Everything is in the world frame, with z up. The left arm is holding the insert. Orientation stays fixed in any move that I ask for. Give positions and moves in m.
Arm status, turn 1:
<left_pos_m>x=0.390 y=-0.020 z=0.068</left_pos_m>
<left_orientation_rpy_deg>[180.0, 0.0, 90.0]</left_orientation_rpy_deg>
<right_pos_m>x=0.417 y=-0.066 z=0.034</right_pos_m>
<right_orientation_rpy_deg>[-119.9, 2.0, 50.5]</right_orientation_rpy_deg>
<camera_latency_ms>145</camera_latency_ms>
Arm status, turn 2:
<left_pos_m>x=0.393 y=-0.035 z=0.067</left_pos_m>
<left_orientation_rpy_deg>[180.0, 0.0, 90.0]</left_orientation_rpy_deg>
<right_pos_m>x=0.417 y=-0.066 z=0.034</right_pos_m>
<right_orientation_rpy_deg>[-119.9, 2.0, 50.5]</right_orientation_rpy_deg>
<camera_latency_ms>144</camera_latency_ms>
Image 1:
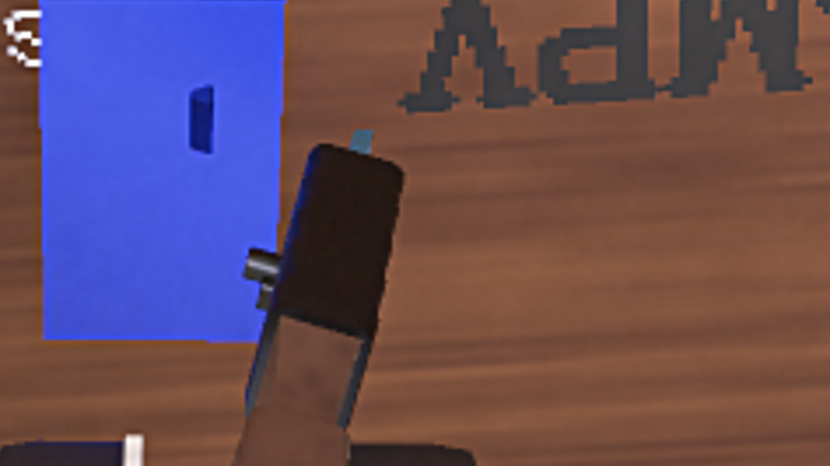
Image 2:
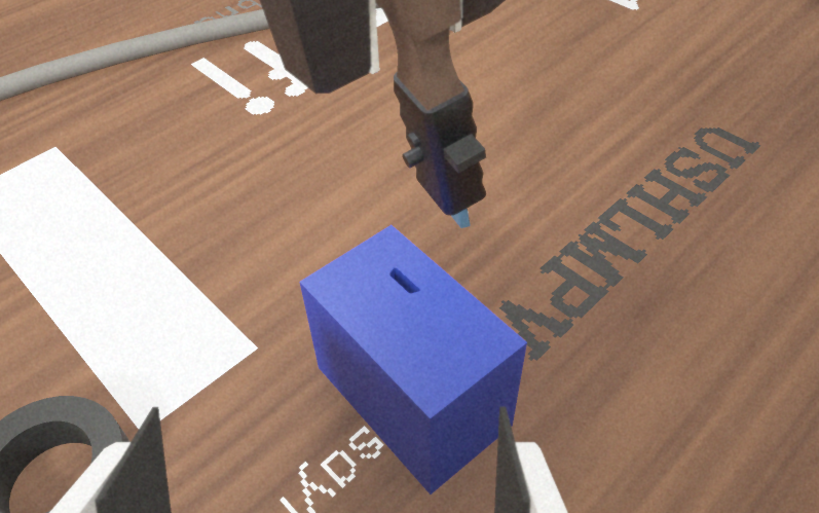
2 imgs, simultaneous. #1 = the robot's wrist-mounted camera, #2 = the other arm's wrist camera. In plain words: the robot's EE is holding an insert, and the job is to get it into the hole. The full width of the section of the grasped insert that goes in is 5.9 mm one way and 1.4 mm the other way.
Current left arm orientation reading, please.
[180.0, 0.0, 90.0]
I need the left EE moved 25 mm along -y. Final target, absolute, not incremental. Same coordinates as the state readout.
x=0.393 y=-0.060 z=0.067
